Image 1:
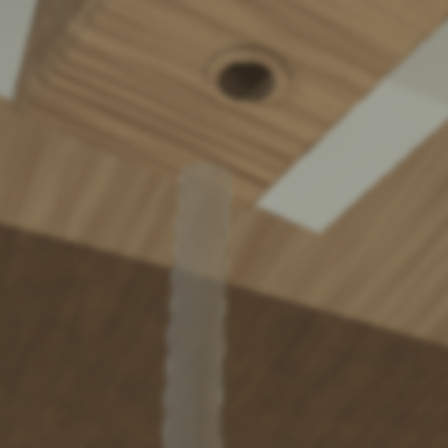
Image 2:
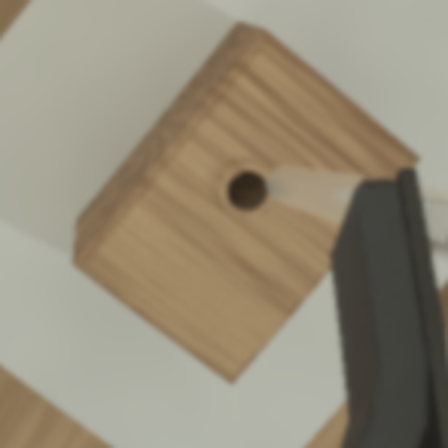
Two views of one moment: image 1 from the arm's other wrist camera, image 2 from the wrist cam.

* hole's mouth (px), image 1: (246, 81)
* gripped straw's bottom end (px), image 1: (205, 177)
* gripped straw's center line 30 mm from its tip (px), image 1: (192, 406)
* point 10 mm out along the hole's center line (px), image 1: (241, 139)
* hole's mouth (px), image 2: (247, 191)
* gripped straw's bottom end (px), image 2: (285, 184)
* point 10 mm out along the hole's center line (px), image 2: (255, 202)
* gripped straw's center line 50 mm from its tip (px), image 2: (357, 201)
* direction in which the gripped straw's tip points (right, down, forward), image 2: [0.00, 0.11, 0.99]
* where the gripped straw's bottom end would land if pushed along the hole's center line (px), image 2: (273, 171)
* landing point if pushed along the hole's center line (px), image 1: (213, 103)

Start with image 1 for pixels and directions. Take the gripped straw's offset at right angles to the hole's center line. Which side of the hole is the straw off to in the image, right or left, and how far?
Left, 3.7 mm

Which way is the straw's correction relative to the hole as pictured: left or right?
Right

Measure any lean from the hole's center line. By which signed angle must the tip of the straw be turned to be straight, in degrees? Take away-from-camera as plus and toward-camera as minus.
+8°

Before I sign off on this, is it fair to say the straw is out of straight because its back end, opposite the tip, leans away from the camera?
Yes

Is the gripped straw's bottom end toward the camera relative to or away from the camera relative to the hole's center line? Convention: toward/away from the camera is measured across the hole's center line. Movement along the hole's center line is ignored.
away

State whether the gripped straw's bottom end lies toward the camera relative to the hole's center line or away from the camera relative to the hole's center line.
away

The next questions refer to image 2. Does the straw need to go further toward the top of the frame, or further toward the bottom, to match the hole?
Further toward the bottom

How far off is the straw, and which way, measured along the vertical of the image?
3.5 mm toward the top
